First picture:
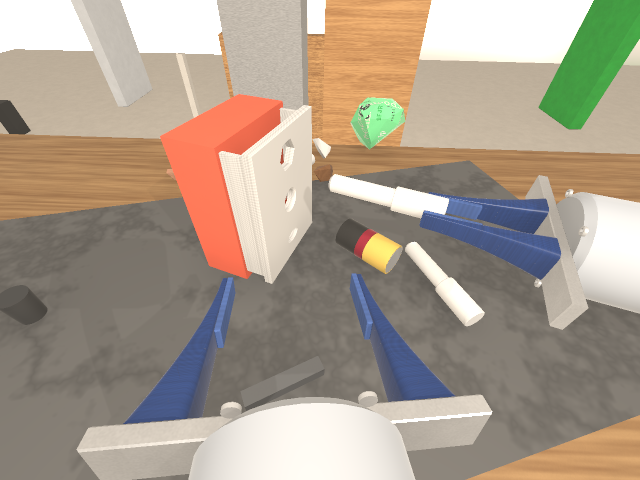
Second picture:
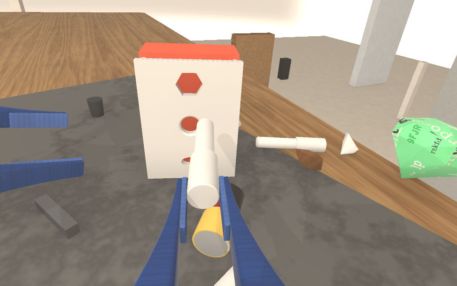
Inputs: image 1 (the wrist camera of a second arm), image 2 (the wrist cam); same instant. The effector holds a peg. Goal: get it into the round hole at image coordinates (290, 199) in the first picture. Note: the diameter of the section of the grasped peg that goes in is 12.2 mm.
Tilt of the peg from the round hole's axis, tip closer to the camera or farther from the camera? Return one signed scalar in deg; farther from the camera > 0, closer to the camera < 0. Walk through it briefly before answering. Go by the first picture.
If it were straight, the peg would be seen about 74° from end-on
It's seen about 72° from end-on
Its back end leans 74 - 72 = 2° closer to the camera, so its tip points farther from the camera
Final answer: 2
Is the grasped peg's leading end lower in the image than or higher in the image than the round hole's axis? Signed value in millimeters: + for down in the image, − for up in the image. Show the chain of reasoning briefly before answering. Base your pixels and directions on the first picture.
Tip at (330, 182), round hole at (290, 199)
Gap along the axis ≈ 26.6 mm
Pushed straight in, it lands at (296, 174)
Its miss has a component of 25.9 px up in the image
Scale that way ≈ 1.39 px/mm
Offset = 25.9 / 1.39 = 18.6 mm
Final answer: -18.6
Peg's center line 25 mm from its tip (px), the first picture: (365, 191)
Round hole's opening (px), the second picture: (190, 126)
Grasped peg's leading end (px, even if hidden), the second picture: (205, 124)
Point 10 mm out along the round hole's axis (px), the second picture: (190, 132)
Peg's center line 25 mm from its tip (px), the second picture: (204, 142)
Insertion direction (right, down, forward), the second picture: [-0.11, -0.51, 0.85]
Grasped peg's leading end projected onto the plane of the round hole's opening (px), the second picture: (204, 109)
